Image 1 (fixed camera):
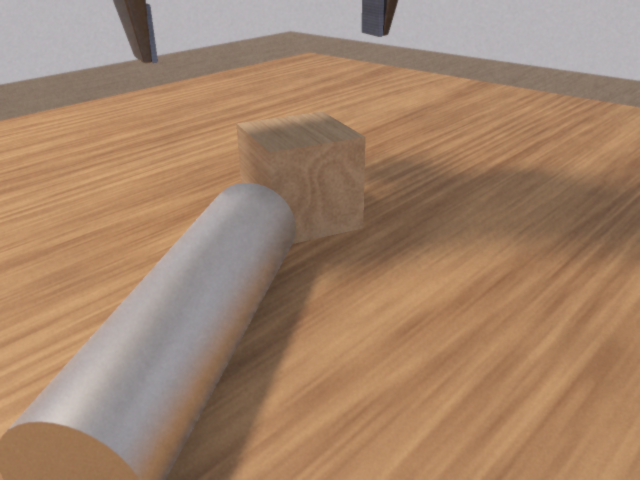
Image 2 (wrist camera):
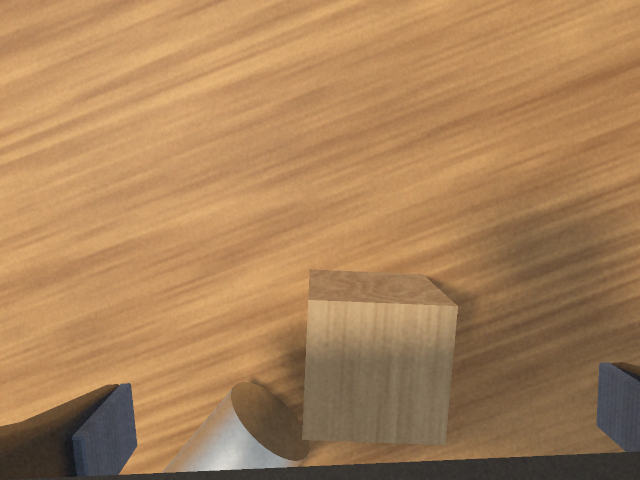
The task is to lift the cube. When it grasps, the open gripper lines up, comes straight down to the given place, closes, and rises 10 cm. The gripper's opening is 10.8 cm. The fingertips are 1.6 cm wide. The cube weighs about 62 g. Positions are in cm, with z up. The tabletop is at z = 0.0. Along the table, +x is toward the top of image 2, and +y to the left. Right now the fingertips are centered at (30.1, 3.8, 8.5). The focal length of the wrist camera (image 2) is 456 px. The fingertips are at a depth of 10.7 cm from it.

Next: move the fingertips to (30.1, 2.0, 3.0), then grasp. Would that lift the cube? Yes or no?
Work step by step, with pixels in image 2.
Open fingertips: (245, 334) and (551, 321)
Their height above the table: 3.0 cm
Way in: clear.
The fingers overlap it by 1.6 cm from their tips.
Width at the pads: 4.8 cm
Once gripped, the pads press on it about 5° from head-on.
Weight: about 62 g
Center of mass: (369, 347), 0.9 cm horizontally from the middle of where it's gripped
The pads can hold that.
Answer: Yes
